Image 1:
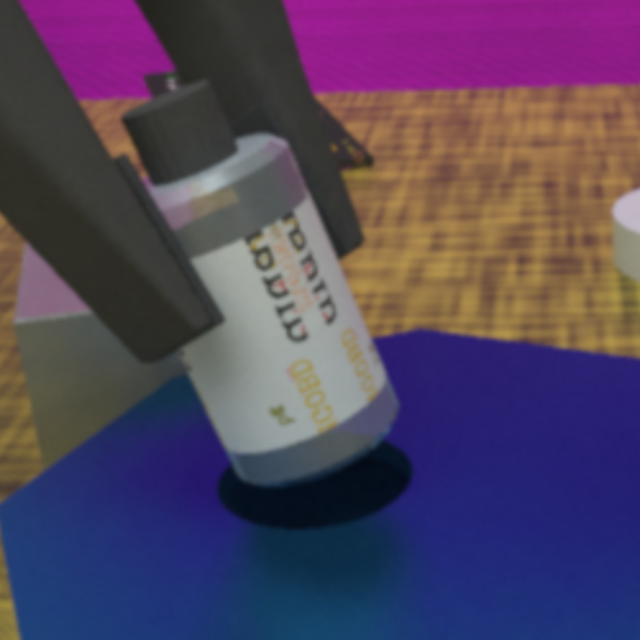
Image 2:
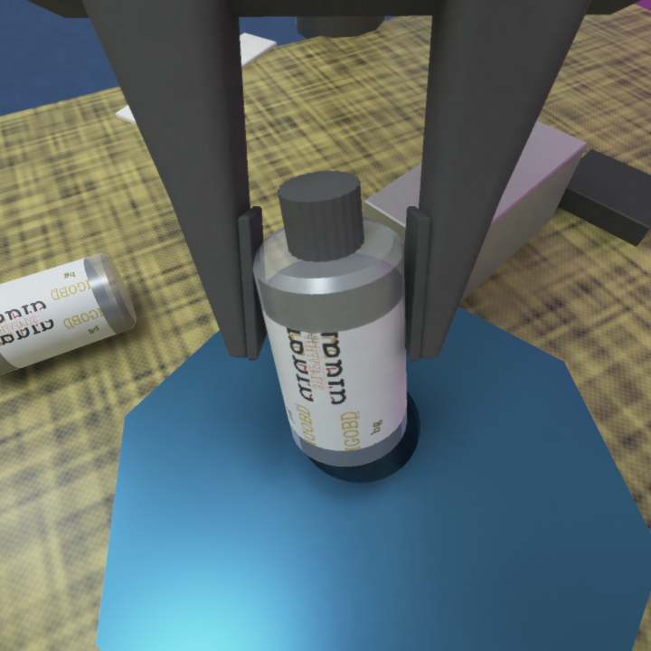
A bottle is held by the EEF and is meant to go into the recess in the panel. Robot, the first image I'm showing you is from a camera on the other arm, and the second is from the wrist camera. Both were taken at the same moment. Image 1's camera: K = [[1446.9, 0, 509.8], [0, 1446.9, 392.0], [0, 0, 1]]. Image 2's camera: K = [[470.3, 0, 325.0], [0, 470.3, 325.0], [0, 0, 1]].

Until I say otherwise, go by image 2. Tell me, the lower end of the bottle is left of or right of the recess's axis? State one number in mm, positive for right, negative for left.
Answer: -2.6
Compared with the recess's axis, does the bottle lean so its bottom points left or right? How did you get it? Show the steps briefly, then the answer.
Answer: Bottom at (348, 422)
50 mm back along its center line: (328, 262)
If it were straight, that would be at (356, 309)
The difference has a component of 35.0 px left
At about 5.08 px/mm, that's 35.0 / 5.08 = 6.9 mm
Its top leans asin(6.9 / 50) = 8° that way, so its bottom points right
So: Right
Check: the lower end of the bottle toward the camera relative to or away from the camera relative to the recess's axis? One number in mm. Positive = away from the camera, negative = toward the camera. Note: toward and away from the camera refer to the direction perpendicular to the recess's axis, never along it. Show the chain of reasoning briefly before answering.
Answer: Image 2: bottom at (348, 422), recess at (358, 420)
Image 1: bottom at (322, 445), recess at (315, 477)
Let g be the gap along the axis, d the offset away from image 2's camera, and s the offset to the right in image 2
s ≈ -2.6 mm
In image 2 it looks -0.9 mm out along the axis: 0.42 g + 0.91 d + 0.02 s = -0.9
In image 1 it looks 5.5 mm out along the axis: 0.87 g + 0.36 d + 0.33 s = 5.5
Solving: g = 9.5 mm, d = -5.3 mm
So: -5.3
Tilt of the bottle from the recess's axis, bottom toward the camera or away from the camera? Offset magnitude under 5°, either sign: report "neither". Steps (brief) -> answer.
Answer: If it were straight, the bottle would be seen about 24° from end-on
It's seen about 41° from end-on
Its top leans 41 - 24 = 17° away from the camera, so its bottom points toward the camera
So: Toward
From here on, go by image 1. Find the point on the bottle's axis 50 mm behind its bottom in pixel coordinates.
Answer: (206, 191)
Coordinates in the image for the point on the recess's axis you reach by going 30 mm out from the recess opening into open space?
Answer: (299, 330)
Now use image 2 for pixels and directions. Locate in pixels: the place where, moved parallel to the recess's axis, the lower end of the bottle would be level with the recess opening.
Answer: (347, 436)
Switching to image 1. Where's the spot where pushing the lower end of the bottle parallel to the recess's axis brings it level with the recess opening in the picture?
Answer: (326, 491)
